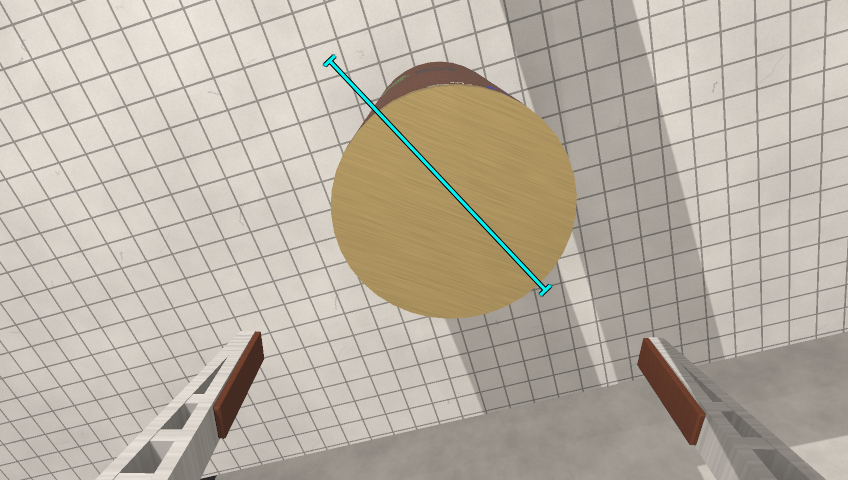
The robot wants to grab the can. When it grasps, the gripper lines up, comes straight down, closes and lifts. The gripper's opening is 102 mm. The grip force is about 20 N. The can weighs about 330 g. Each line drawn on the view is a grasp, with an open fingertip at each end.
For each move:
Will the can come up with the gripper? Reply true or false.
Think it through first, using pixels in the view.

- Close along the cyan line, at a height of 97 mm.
Open fingertips: (329, 60) and (545, 290)
Way in: clear.
The fingers overlap it by 25 mm from their tips.
Width at the pads: 65 mm
Once gripped, the pads press on it head-on.
Weight: about 330 g
Center of mass: (443, 160), 0 mm horizontally from the middle of where it's gripped
The pads can hold that.
Answer: true
